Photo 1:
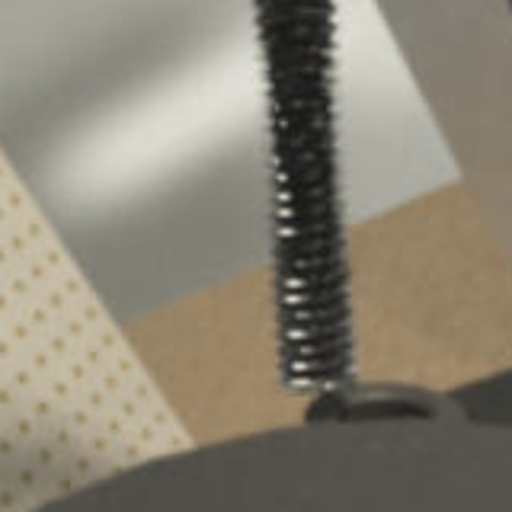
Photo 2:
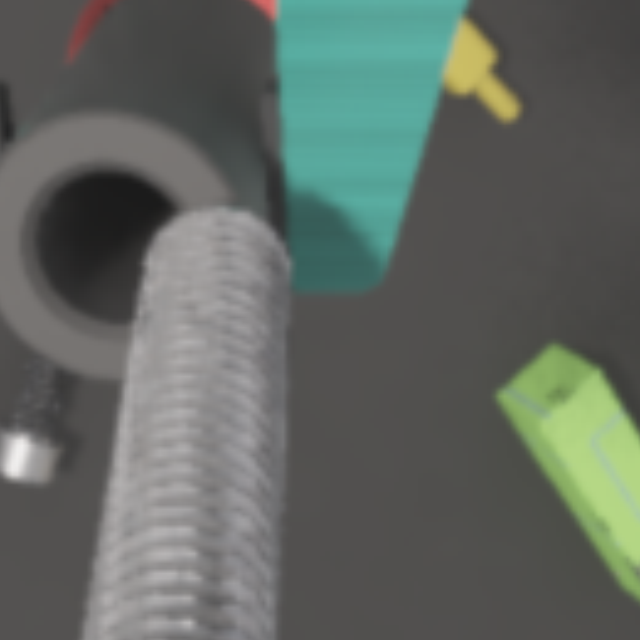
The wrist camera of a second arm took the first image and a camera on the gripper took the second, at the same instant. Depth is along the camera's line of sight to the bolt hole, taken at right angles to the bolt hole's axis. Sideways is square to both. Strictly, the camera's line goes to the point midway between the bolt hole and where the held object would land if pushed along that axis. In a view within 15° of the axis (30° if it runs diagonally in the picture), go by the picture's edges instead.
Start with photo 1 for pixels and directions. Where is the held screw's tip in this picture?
[318, 383]
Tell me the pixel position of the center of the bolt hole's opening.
[384, 410]
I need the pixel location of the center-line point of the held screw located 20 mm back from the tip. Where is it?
[307, 212]
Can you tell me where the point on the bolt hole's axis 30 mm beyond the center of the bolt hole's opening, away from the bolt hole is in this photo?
[388, 154]
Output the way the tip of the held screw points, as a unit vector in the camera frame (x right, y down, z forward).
[0.06, 0.98, 0.19]
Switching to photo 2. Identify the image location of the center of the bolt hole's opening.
[112, 253]
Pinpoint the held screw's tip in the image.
[218, 271]
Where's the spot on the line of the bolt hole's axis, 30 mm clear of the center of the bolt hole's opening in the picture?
[22, 437]
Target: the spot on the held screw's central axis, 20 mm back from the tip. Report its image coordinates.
[201, 433]
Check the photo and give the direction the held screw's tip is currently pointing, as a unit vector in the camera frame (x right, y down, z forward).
[0.00, -0.67, 0.75]
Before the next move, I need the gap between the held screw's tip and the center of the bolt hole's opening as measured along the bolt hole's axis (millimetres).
3.3
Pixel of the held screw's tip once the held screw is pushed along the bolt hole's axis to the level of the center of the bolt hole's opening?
[224, 254]
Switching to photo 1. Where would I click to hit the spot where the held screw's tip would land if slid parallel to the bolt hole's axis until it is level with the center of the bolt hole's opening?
[318, 409]
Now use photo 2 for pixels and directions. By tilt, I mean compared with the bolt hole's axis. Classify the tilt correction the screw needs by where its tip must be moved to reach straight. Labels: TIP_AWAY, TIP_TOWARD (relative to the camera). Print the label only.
TIP_AWAY
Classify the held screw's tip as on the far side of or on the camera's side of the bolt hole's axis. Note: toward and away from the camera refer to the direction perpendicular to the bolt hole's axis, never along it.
Camera's side
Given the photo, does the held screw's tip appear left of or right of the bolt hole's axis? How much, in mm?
7.1 mm right
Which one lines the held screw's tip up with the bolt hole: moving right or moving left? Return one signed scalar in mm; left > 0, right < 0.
7.1
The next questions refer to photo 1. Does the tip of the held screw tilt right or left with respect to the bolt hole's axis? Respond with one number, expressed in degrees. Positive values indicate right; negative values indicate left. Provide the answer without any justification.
3
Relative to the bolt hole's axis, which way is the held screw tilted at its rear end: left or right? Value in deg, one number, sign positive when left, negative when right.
3
